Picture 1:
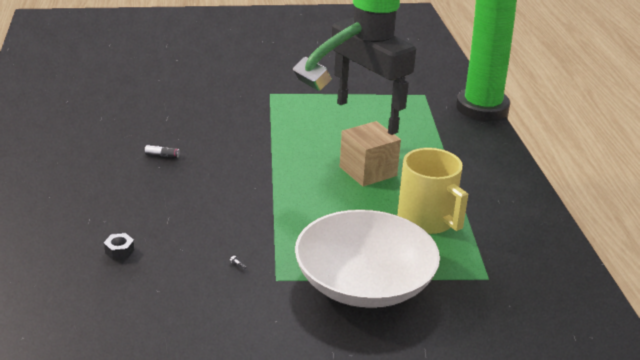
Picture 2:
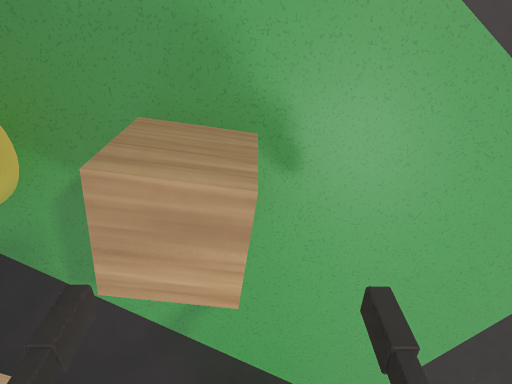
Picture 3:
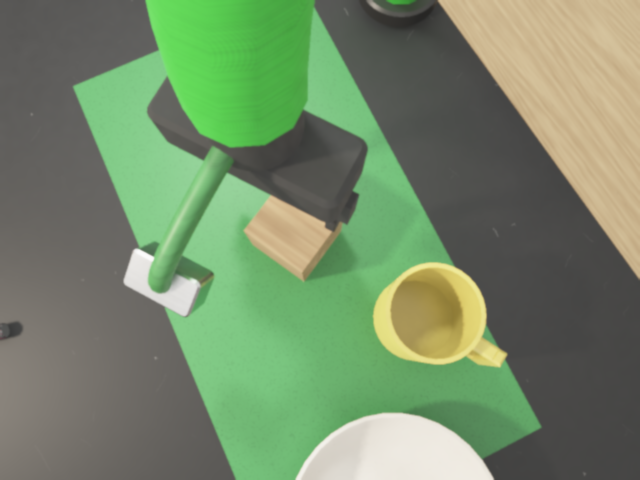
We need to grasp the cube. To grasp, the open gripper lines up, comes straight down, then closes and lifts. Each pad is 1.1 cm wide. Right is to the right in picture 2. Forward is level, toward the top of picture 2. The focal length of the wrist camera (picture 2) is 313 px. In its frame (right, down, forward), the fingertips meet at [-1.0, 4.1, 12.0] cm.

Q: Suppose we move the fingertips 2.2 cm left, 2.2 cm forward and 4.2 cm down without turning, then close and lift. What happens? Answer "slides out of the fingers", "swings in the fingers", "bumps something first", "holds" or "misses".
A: holds

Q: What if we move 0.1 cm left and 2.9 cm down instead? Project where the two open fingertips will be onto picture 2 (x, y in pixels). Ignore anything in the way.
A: [121, 247] and [340, 248]

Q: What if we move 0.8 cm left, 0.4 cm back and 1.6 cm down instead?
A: [96, 275] and [331, 277]

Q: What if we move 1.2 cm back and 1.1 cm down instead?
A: [114, 297] and [350, 298]

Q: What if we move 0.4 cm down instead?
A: [101, 288] and [359, 290]
